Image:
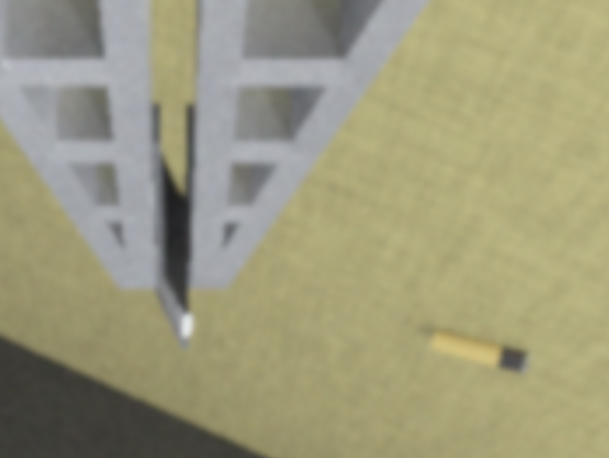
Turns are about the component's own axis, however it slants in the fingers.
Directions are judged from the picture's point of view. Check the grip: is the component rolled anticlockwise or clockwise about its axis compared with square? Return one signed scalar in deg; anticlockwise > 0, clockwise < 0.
23.5
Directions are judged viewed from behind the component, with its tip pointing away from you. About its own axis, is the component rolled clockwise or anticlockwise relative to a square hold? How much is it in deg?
anticlockwise, 23.5 deg
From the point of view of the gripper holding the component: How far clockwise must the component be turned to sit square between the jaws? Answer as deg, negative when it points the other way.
23.5
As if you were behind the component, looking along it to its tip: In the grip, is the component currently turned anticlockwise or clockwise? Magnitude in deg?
anticlockwise, 23.5 deg
